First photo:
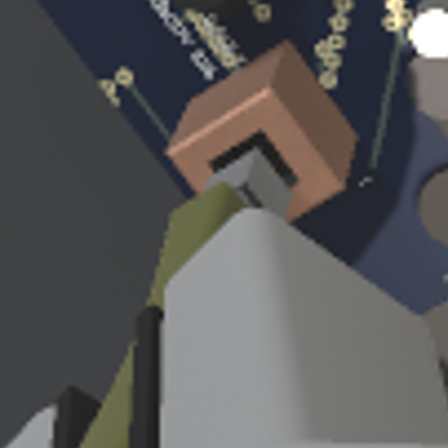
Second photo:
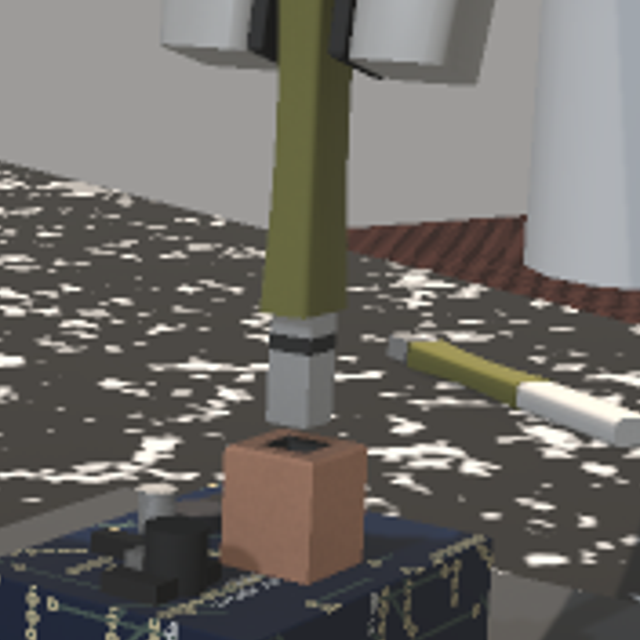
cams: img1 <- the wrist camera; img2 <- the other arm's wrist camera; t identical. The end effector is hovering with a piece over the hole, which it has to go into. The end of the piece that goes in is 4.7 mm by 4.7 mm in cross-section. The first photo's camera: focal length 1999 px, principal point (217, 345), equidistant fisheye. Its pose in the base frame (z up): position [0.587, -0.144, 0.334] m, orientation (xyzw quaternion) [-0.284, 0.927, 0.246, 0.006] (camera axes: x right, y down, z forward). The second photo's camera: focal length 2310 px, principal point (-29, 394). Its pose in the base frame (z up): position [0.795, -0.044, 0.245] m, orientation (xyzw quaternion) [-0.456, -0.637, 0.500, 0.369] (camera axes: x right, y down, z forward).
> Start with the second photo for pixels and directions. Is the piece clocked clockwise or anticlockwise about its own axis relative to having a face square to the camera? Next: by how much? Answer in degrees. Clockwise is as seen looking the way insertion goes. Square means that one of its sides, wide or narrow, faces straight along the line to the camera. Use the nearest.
Unclear from this view: somewhere between 63 deg clockwise and 27 deg clockwise. A closer look or another angle would help.
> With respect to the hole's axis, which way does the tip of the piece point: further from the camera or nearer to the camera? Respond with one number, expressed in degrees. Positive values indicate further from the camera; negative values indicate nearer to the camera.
0
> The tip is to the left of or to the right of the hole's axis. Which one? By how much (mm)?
0 mm
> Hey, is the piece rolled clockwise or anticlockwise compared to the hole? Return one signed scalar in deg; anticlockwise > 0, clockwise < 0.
0
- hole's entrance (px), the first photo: (254, 172)
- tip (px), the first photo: (251, 184)
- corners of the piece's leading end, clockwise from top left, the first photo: (209, 176), (258, 146), (292, 193), (244, 222)
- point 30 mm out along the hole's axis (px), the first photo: (193, 342)
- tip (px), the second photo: (298, 421)
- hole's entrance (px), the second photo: (296, 444)
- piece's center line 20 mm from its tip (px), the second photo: (308, 223)
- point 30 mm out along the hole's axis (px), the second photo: (311, 144)
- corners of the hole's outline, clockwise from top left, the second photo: (261, 444), (289, 435), (332, 444), (304, 453)
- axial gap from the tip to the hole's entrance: 2 mm
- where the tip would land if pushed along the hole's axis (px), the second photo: (297, 444)
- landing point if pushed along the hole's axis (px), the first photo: (255, 173)
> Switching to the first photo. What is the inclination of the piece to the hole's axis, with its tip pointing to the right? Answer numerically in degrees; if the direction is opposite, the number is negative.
0
